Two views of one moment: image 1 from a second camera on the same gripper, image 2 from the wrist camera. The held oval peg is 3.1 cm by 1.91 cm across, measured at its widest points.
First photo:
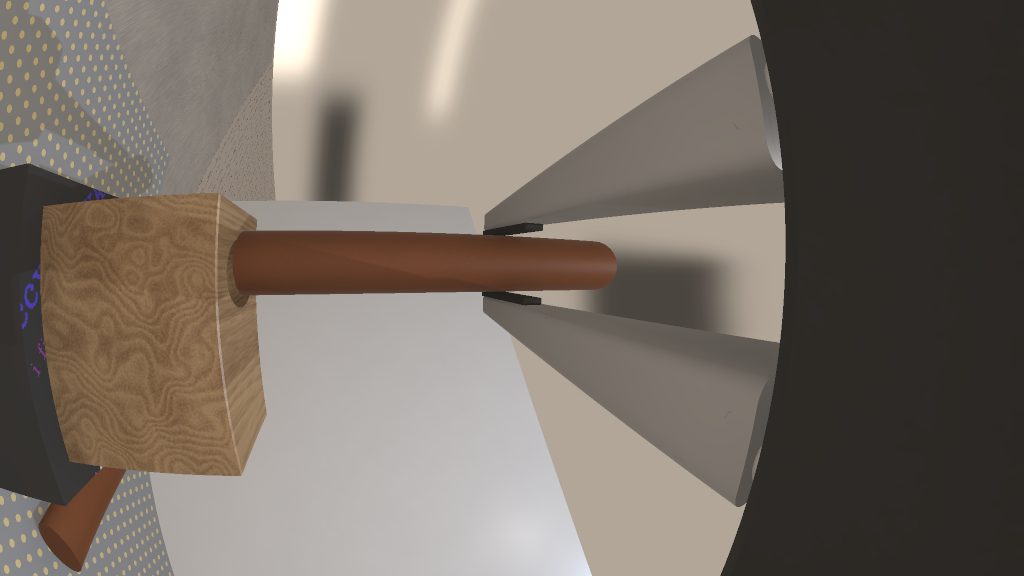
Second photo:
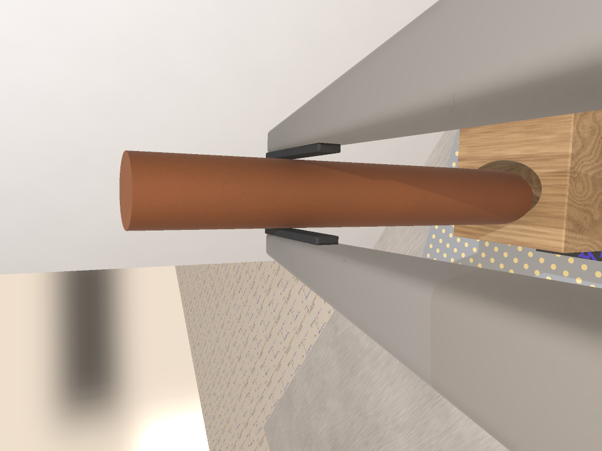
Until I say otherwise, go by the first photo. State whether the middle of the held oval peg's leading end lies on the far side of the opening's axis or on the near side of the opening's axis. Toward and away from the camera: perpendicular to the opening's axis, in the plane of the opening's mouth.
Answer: far side
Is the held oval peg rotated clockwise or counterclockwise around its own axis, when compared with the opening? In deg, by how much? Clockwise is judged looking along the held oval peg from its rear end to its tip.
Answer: counterclockwise, 1°
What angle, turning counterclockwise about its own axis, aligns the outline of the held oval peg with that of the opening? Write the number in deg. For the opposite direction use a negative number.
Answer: -1
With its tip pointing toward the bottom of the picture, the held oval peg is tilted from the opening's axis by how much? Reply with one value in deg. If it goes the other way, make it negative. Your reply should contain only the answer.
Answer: 0
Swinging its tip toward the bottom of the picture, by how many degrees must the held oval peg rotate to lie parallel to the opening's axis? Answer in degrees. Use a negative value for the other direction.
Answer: 0
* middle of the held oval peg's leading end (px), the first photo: (245, 263)
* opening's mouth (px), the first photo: (241, 272)
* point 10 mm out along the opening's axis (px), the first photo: (271, 272)
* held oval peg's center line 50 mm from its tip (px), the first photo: (402, 262)
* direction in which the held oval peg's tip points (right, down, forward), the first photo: [-0.90, 0.01, -0.44]
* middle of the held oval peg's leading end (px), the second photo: (494, 197)
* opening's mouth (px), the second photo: (500, 189)
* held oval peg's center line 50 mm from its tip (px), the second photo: (377, 195)
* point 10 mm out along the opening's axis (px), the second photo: (480, 188)
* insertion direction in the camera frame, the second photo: [0.90, -0.01, 0.44]
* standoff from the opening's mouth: 1 mm
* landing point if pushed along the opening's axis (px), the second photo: (497, 197)
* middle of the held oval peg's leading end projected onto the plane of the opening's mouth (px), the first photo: (242, 263)
